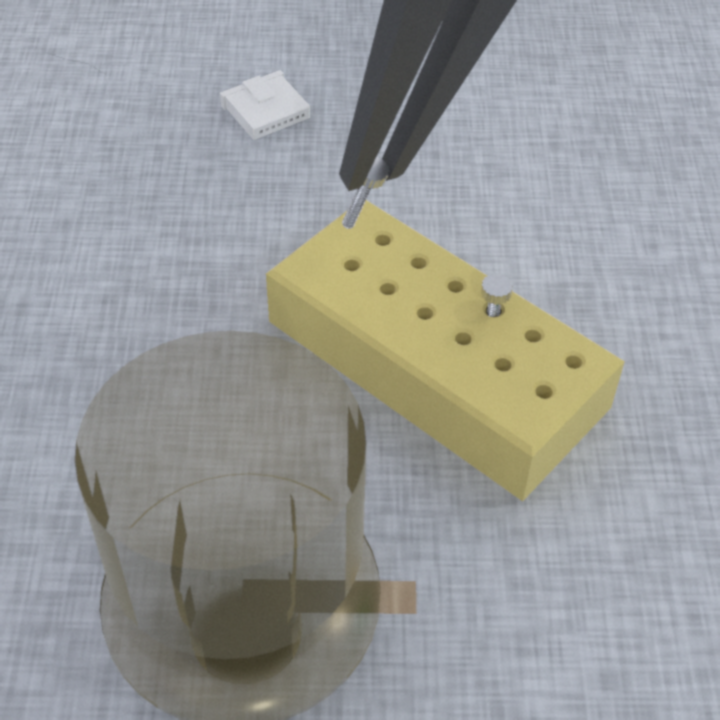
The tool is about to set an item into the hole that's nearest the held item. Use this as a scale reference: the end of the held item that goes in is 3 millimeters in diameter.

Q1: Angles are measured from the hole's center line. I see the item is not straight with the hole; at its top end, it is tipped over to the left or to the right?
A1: It is tipped to the right.
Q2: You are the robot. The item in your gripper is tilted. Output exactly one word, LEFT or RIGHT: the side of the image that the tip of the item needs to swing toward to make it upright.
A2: RIGHT
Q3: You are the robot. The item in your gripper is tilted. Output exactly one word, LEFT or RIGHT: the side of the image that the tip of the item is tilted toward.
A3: LEFT
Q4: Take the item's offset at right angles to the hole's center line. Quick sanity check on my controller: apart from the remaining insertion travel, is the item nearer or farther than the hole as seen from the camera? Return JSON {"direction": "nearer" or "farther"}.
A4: {"direction": "farther"}
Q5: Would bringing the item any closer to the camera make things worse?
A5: No
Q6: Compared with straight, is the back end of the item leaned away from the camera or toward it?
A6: Toward the camera
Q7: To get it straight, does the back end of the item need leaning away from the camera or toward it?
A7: Away from the camera
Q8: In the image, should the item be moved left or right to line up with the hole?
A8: Right
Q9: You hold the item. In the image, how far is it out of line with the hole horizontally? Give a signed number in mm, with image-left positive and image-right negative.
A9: +1 mm
